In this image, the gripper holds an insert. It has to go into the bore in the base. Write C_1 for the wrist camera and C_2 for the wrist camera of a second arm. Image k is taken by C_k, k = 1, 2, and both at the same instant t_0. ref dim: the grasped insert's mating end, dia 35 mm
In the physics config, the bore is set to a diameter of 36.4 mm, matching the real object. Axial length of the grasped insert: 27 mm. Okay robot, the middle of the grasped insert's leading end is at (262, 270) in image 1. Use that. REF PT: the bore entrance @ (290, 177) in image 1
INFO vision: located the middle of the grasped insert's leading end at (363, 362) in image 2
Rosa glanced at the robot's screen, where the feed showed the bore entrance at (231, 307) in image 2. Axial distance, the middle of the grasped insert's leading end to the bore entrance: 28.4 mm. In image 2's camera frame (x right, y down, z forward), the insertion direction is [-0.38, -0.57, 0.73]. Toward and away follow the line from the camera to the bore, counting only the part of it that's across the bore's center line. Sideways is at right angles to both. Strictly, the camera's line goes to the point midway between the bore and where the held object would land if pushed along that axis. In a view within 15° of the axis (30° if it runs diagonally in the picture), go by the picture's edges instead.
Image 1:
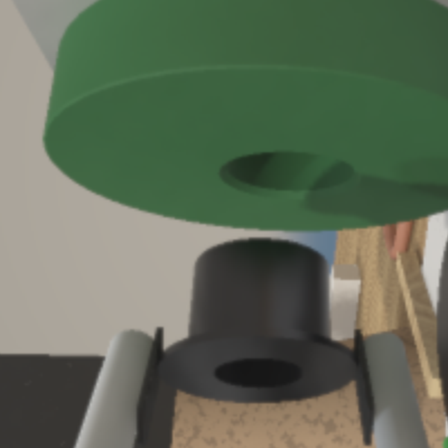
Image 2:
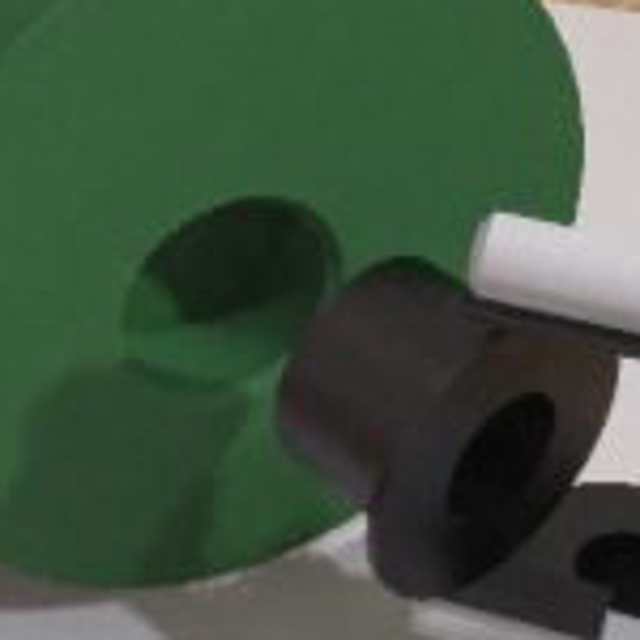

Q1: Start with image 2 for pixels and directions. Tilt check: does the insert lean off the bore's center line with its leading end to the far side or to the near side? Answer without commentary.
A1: Near side
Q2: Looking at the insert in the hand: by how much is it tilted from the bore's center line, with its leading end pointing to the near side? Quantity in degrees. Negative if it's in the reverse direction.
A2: 10
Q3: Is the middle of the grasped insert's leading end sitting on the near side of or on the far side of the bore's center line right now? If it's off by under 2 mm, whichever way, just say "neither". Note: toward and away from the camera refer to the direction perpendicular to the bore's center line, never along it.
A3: neither
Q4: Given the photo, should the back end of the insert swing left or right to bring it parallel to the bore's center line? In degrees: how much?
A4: 11 deg left
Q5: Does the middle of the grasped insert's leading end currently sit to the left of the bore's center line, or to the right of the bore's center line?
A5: Right
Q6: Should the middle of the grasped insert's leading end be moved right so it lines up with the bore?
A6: No
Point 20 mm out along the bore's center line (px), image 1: (287, 246)
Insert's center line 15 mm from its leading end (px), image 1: (260, 325)
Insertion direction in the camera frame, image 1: [0.01, -0.93, 0.36]
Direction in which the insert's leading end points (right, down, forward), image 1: [-0.03, -0.81, 0.58]
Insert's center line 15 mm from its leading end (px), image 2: (437, 413)
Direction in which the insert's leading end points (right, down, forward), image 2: [-0.60, -0.51, 0.62]
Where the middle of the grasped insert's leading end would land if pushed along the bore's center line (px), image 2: (275, 264)
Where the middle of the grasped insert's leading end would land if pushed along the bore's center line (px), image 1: (267, 167)
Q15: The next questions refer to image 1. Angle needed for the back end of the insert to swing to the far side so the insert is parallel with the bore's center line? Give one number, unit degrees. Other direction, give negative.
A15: 15
